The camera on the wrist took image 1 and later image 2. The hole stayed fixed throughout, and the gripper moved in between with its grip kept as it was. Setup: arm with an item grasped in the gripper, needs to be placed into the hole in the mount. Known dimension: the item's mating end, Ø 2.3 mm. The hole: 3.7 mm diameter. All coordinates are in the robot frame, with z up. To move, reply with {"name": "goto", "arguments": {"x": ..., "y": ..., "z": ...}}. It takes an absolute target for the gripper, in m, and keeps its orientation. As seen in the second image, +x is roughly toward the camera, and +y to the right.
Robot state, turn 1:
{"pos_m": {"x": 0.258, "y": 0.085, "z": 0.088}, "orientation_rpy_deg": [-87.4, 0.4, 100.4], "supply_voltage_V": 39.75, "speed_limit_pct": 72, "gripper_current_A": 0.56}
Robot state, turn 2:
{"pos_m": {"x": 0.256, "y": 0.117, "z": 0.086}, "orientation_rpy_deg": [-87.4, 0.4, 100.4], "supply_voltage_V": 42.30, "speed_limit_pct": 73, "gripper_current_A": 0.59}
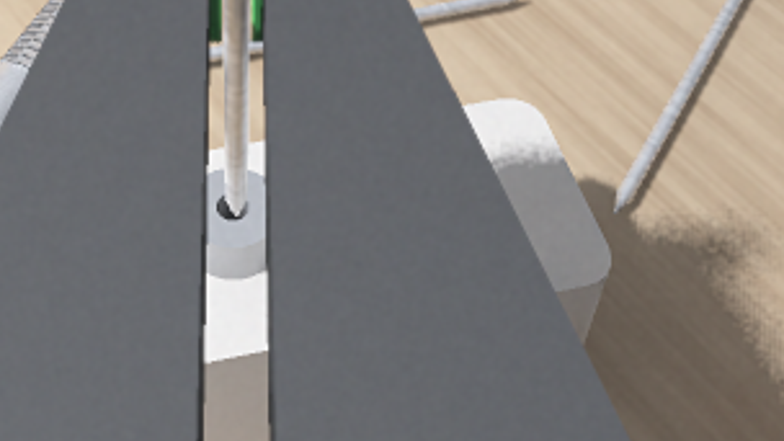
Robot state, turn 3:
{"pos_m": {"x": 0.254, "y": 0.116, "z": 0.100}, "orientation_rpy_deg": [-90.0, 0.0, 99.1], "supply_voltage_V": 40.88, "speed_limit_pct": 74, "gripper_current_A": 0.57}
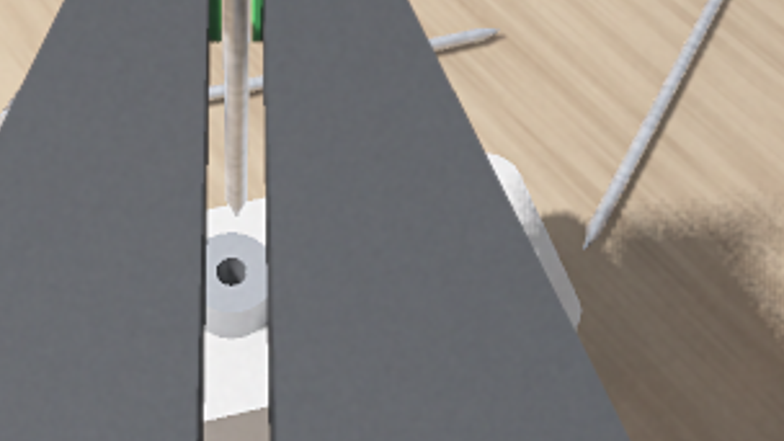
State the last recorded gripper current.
0.57 A

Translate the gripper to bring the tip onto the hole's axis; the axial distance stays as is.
{"name": "goto", "arguments": {"x": 0.248, "y": 0.114, "z": 0.100}}

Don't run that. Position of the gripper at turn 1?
{"x": 0.258, "y": 0.085, "z": 0.088}
